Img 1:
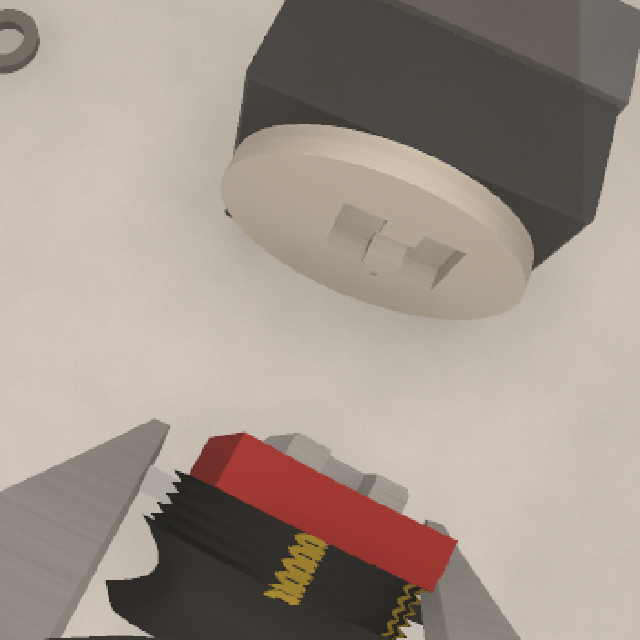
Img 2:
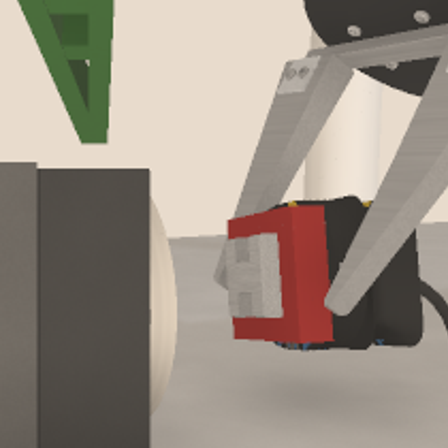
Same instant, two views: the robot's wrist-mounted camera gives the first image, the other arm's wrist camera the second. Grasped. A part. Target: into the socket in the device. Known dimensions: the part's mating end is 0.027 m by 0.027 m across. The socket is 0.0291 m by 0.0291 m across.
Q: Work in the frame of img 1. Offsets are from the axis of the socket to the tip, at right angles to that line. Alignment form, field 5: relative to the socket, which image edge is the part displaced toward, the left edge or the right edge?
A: Right edge

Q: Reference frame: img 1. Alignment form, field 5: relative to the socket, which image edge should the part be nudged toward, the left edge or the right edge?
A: Left edge
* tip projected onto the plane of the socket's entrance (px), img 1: (409, 260)

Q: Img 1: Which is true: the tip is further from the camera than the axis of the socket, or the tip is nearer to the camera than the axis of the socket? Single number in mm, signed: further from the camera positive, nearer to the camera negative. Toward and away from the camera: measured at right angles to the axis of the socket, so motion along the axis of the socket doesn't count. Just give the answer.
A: 2

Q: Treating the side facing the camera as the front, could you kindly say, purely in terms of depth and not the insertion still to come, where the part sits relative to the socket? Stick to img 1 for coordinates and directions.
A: Behind it
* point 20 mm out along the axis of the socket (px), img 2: (169, 279)
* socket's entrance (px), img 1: (390, 250)
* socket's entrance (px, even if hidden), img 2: (111, 282)

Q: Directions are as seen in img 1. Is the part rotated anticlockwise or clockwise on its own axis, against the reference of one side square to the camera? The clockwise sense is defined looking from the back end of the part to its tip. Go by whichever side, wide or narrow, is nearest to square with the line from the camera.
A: clockwise
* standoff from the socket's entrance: 51 mm

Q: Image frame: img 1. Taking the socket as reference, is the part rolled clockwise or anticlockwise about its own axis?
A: clockwise
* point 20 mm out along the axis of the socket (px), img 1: (361, 326)
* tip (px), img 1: (335, 462)
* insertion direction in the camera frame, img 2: [-0.92, 0.01, -0.40]
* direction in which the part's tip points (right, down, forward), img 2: [-0.95, 0.00, -0.30]
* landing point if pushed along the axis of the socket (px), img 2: (104, 284)

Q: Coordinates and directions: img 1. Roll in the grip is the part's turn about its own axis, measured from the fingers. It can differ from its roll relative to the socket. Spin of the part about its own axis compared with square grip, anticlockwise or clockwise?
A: clockwise

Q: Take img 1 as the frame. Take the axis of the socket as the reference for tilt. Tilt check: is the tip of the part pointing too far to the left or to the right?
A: right

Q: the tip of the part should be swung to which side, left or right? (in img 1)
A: left

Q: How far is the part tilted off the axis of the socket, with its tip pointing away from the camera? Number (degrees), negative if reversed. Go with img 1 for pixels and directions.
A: 0
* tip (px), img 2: (243, 277)
